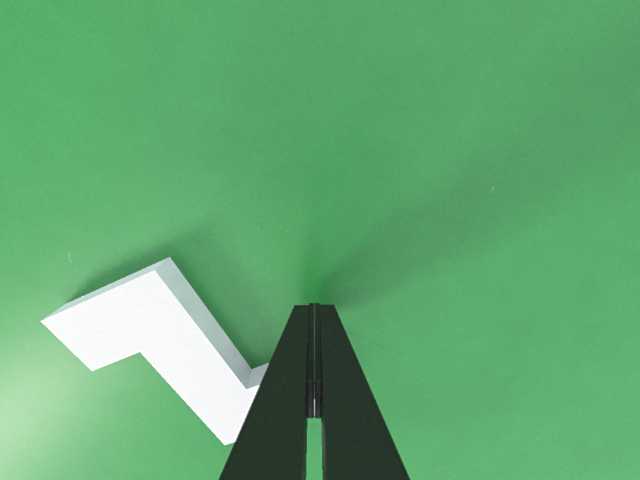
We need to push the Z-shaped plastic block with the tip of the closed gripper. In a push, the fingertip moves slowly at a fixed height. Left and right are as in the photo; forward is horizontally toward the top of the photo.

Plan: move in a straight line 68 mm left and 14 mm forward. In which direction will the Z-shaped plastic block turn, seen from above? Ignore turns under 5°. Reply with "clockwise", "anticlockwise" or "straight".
anticlockwise

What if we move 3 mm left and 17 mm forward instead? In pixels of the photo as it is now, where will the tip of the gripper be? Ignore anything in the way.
(307, 284)

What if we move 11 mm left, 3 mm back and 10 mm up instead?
(287, 341)
